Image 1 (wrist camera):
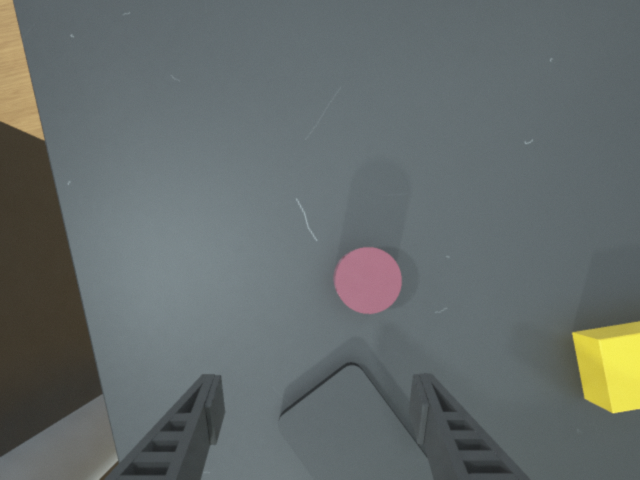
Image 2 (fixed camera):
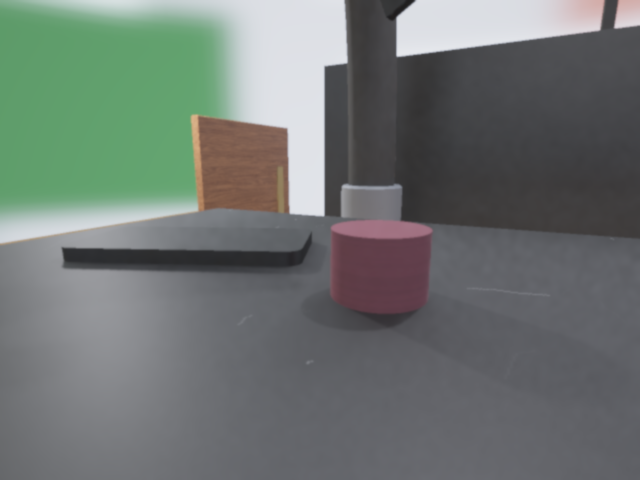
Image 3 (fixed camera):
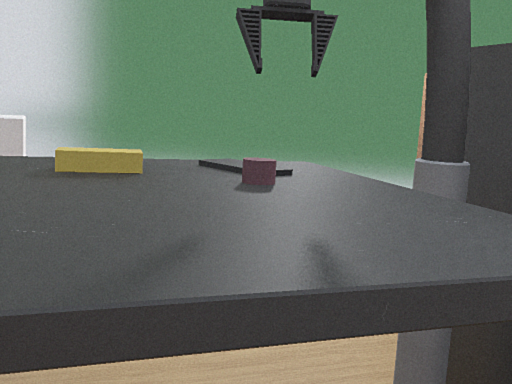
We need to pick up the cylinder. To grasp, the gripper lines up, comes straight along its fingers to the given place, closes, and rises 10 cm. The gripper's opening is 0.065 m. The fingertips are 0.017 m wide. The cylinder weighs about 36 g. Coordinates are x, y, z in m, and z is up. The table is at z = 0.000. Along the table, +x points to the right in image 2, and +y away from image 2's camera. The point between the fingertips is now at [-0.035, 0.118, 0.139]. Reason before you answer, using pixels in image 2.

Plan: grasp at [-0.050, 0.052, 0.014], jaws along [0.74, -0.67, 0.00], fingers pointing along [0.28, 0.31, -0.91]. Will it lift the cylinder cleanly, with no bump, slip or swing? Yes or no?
Open fingertips: [281, 261] and [418, 298]
Their height above the table: 0.014 m
Way in: clear.
The fingers overlap it by 0.004 m from their tips.
They only catch its edge, so the first finger pushes it aside.
Answer: No
